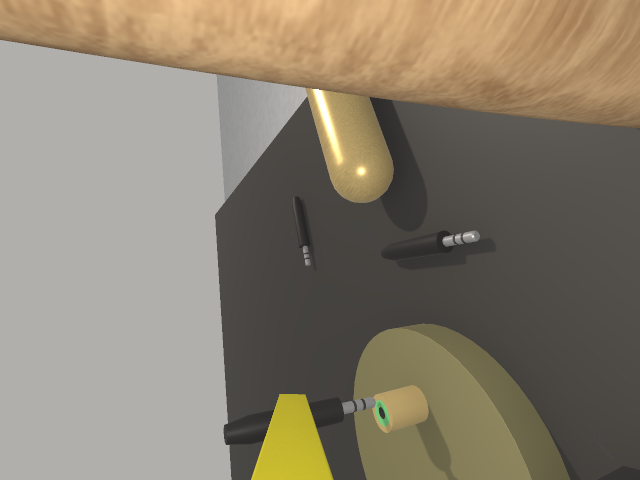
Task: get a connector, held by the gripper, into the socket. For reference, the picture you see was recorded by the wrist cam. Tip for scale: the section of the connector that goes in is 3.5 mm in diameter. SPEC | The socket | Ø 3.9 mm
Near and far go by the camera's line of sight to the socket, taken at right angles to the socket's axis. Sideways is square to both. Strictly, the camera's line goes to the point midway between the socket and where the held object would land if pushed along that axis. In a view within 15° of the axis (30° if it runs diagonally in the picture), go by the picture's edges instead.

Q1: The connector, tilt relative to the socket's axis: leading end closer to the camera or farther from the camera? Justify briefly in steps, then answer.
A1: If it were straight, the connector would be seen about 62° from end-on
It's seen about 60° from end-on
Its tail end leans 62 - 60 = 2° closer to the camera, so its leading end points farther from the camera
Answer: Farther
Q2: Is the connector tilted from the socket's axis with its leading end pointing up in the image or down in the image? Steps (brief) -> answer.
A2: Leading end at [373, 401]
50 mm back along its center line: [228, 433]
If it were straight, that would be at [228, 440]
The difference has a component of 6.4 px up in the image
At about 3.82 px/mm, that's 6.4 / 3.82 = 1.7 mm
Its tail end leans asin(1.7 / 50) = 2° that way, so its leading end points down in the image
Answer: Down
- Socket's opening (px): [381, 413]
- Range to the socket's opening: 14.0 cm
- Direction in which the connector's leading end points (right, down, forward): [0.91, 0.00, 0.42]
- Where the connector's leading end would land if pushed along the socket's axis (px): [377, 400]
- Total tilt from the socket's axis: 3 degrees
